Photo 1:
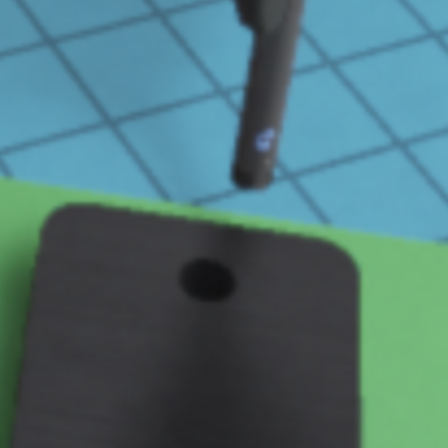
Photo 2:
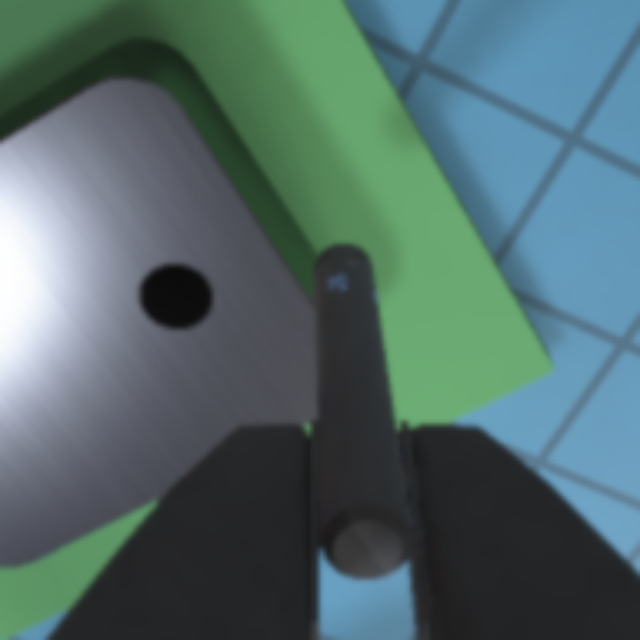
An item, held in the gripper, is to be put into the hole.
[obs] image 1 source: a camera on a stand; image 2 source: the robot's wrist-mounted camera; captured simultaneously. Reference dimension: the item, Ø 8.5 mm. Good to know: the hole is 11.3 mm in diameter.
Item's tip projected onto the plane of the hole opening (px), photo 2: [342, 255]
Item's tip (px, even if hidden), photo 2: [343, 267]
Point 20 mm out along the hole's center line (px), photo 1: [224, 207]

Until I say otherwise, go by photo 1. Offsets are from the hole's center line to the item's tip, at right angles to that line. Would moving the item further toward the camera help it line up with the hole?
Yes

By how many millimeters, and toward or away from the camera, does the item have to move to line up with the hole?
25 mm toward the camera.
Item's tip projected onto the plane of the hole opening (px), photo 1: [246, 196]

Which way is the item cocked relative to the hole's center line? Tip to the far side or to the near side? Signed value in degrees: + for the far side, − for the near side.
-1
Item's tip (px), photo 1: [250, 182]
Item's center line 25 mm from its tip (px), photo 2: [349, 345]
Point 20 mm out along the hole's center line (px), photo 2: [161, 364]
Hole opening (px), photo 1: [206, 280]
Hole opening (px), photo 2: [175, 296]
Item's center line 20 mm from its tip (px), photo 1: [263, 105]
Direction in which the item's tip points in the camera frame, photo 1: [-0.03, 0.77, 0.63]

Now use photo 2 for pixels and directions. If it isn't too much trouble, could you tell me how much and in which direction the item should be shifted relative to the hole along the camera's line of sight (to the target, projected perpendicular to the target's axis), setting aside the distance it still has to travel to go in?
9 mm away from the camera

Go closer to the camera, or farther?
Farther.
